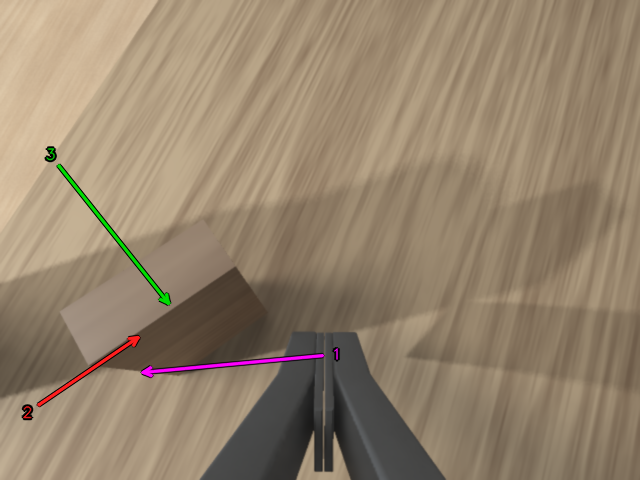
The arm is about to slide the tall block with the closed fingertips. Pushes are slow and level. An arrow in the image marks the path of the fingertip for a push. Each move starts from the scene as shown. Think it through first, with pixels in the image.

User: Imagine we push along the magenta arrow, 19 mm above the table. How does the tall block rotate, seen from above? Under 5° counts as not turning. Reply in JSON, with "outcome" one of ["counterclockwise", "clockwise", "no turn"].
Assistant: Center of mass: (188, 312)
Path: (322, 355) to (143, 372)
Looking along the push, its line passes 15 mm left of the center of mass.
Pushing on the left turns it clockwise.
Answer: {"outcome": "clockwise"}

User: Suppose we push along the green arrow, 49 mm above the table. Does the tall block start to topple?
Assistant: Center of mass: (188, 312)
Path: (58, 165) to (168, 303)
The push is 49 mm up, and the edge of the base is 8 mm past the center of mass.
Tipping takes table friction over about 0.2, and most tables have more.
Answer: Yes
